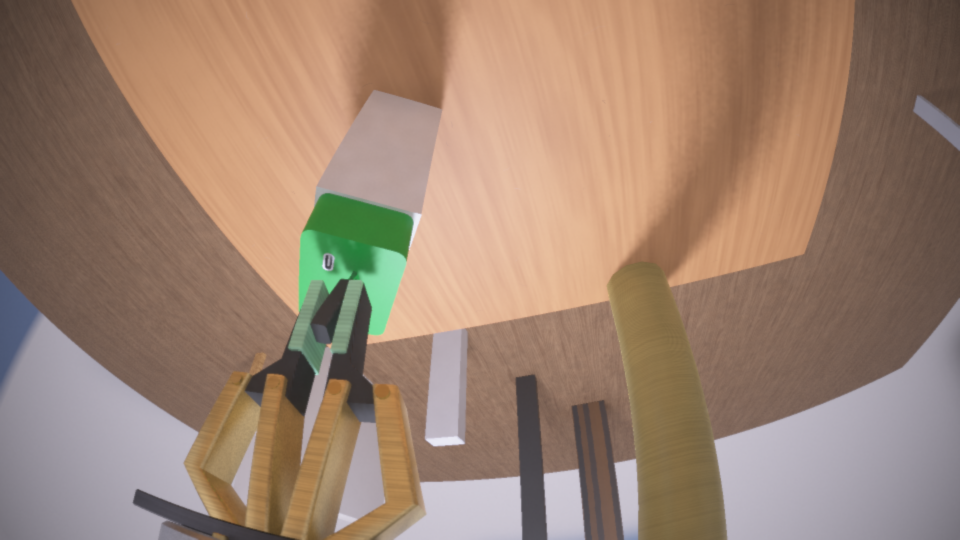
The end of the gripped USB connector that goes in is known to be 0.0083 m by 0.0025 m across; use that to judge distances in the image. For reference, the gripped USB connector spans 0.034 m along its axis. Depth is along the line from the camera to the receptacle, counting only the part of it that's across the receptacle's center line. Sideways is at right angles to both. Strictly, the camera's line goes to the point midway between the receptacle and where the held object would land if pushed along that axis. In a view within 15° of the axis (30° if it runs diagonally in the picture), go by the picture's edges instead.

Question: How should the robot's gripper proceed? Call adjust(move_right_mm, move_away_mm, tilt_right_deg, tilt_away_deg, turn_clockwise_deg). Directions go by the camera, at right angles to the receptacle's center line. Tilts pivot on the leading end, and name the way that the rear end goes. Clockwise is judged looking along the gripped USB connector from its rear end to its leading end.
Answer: adjust(-13.5, -3.1, 13, 6, 21)
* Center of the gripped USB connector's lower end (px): (357, 278)
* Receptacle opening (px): (328, 262)
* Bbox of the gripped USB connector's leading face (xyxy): [353, 270, 360, 286]
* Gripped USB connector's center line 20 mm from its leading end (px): (336, 309)
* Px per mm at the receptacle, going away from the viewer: 1.6
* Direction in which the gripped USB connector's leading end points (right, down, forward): [0.16, -0.56, 0.82]

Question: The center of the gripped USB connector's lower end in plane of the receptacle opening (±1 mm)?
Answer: Yes
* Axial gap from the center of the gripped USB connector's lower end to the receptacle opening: 1.0 mm
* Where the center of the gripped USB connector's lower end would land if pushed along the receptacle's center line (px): (357, 277)
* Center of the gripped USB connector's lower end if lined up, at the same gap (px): (327, 263)
